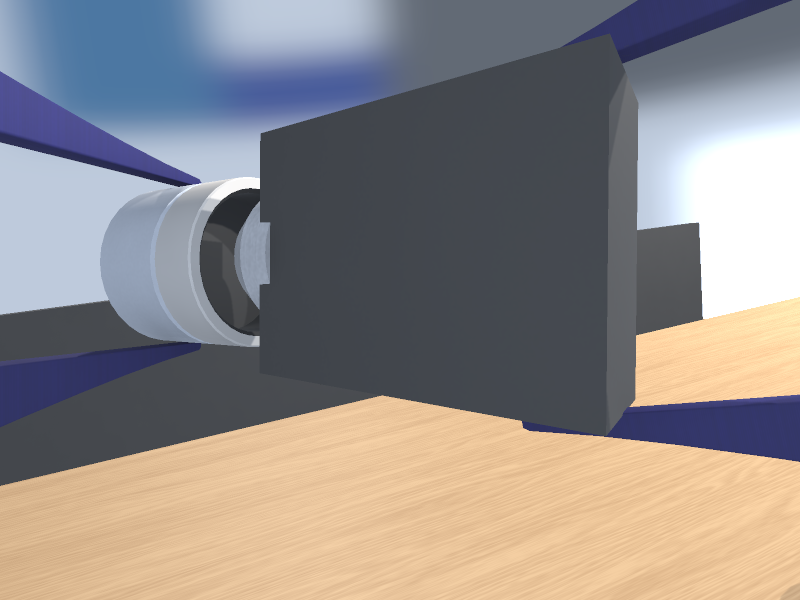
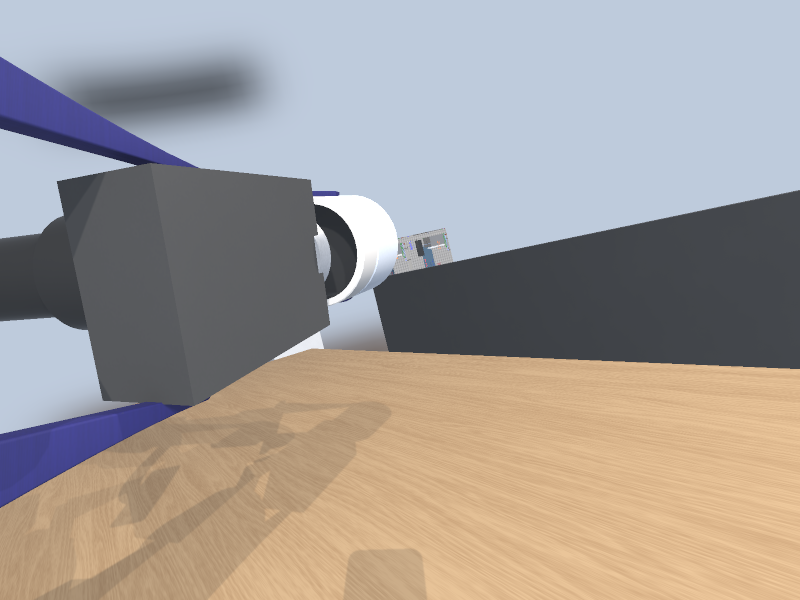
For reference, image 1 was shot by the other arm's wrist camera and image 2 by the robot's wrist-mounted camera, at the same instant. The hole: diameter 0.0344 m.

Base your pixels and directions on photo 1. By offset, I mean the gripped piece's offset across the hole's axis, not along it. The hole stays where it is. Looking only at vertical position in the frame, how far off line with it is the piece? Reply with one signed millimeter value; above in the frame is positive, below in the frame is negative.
+0.8 mm
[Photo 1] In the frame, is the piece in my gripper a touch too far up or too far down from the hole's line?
up
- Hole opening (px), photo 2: (313, 253)
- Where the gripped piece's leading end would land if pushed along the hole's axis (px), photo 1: (255, 259)
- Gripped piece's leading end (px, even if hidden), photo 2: (303, 253)
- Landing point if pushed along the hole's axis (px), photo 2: (310, 251)
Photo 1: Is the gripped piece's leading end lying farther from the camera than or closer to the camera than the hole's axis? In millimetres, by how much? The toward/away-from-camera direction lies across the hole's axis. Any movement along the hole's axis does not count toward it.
1.5 mm closer
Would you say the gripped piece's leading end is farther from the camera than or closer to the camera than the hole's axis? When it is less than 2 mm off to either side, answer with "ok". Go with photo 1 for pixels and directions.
ok
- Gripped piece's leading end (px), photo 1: (269, 258)
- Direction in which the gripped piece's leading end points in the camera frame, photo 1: [-0.85, -0.01, 0.53]
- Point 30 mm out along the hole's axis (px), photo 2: (266, 263)
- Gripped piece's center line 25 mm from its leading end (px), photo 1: (354, 255)
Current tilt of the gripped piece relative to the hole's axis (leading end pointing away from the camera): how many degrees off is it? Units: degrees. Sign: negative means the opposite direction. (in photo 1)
0.4
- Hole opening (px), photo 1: (259, 262)
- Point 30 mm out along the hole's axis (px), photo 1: (359, 258)
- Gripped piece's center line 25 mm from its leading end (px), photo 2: (262, 262)
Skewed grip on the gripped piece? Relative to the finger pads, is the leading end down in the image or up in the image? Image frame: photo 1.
Up
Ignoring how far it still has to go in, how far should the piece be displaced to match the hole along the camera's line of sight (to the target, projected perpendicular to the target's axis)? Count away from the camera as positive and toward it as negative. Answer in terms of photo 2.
-1.5 mm
